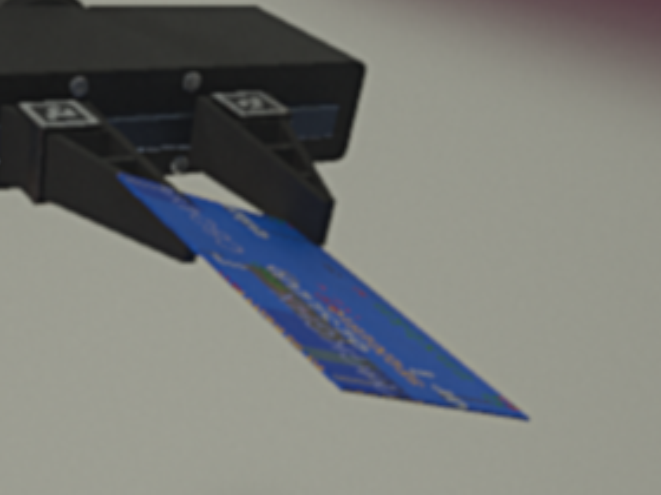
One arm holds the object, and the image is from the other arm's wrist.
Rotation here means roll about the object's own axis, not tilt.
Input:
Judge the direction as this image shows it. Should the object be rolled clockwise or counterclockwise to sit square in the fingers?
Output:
counterclockwise

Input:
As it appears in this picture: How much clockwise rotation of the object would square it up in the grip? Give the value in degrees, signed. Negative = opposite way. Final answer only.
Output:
-19

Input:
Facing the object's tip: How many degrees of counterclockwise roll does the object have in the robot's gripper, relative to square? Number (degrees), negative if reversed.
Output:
-19

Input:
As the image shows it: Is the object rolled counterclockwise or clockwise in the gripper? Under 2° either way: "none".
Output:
clockwise
